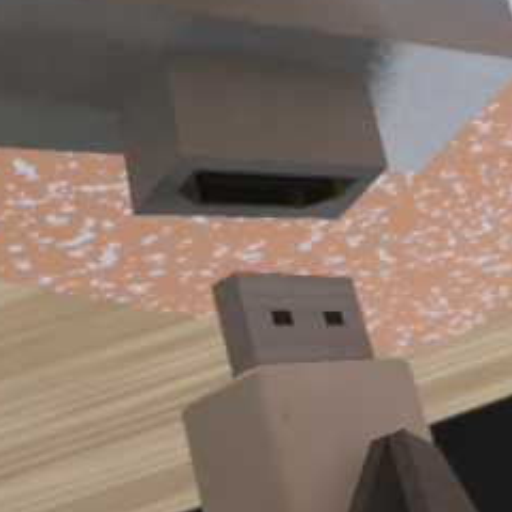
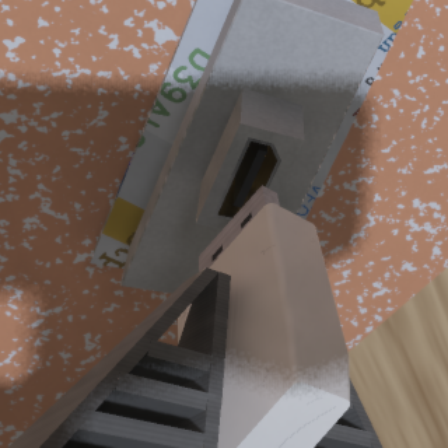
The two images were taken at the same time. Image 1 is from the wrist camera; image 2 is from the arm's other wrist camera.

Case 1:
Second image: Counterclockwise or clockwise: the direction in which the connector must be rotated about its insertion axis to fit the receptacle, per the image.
counterclockwise
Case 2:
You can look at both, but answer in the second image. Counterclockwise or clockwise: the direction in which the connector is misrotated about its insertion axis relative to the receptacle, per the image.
clockwise
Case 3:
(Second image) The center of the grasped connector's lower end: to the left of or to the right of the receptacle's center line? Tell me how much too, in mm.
left, 0.7 mm
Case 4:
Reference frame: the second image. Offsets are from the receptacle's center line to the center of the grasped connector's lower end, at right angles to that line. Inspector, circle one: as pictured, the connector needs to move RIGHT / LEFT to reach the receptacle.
Right
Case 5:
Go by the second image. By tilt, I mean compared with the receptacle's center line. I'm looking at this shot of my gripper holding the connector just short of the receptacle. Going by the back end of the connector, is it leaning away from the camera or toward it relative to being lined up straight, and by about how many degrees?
Toward the camera, 4°
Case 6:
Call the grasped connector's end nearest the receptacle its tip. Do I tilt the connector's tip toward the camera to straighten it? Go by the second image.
Yes.
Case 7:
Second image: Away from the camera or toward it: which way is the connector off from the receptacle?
away
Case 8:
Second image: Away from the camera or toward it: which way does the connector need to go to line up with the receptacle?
toward
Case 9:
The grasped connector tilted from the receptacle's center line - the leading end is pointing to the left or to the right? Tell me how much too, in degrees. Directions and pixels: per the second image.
left, 5°
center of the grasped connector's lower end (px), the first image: [277, 283]
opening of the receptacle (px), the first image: [266, 190]
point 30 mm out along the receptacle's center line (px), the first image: [330, 505]
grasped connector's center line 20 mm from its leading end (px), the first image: [335, 506]
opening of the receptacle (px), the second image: [250, 182]
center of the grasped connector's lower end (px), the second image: [243, 226]
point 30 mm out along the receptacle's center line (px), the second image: [243, 322]
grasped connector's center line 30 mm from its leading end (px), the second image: [261, 375]
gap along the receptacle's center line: 9.9 mm
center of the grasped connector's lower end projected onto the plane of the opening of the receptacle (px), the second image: [245, 186]
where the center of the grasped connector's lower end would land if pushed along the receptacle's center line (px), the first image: [258, 187]
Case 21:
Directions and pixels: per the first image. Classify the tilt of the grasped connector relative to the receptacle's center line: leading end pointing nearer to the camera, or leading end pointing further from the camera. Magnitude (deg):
nearer, 6°
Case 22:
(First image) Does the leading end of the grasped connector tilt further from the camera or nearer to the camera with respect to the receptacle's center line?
nearer
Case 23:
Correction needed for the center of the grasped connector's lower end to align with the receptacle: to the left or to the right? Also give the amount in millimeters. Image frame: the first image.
right, 0.7 mm
